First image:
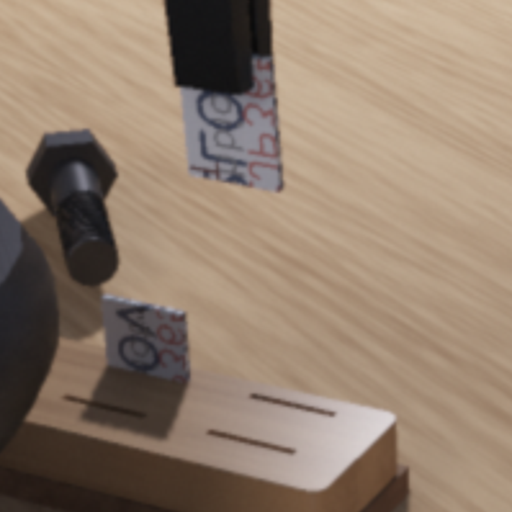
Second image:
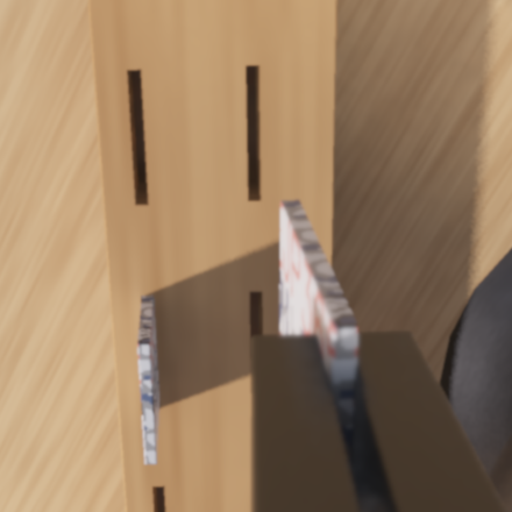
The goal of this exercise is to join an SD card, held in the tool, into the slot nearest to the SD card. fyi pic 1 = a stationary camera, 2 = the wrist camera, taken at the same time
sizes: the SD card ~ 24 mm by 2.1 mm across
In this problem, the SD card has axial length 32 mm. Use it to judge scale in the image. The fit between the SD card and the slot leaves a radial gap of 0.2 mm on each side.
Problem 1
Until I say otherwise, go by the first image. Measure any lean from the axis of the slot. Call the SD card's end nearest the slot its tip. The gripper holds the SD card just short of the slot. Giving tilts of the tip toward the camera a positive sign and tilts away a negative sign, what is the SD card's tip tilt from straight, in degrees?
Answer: -3°
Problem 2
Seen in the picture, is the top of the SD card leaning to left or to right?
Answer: left
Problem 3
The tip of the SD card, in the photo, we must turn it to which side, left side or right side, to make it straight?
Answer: left
